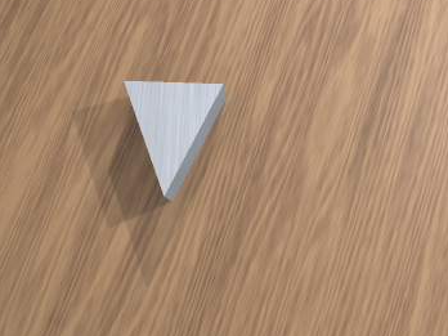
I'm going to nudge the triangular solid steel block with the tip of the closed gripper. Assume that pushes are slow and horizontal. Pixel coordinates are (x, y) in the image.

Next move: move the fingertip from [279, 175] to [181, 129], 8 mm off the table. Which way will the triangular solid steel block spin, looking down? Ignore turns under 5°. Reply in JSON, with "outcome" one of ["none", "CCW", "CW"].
{"outcome": "none"}
